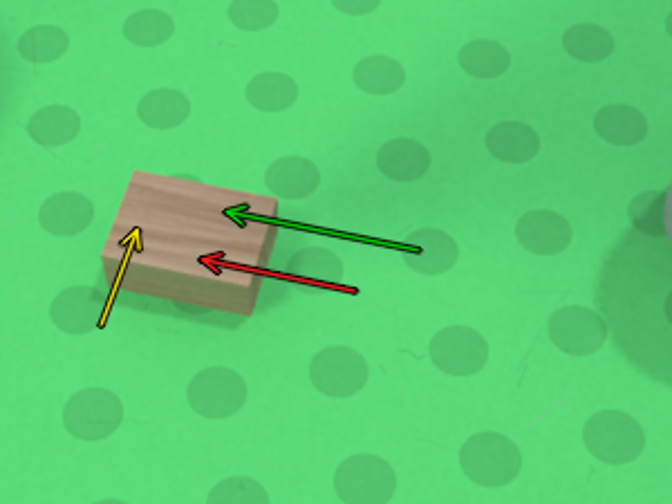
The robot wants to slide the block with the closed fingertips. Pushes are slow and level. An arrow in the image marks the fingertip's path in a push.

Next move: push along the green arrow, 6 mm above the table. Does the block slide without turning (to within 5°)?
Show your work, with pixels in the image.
The push goes from (418, 250) to (226, 211).
In the image, it goes mostly left.
The center of mass is at (192, 242).
The push's line passes above the center of mass.
Pushing left, above the center of mass, turns it counterclockwise.
Answer: No
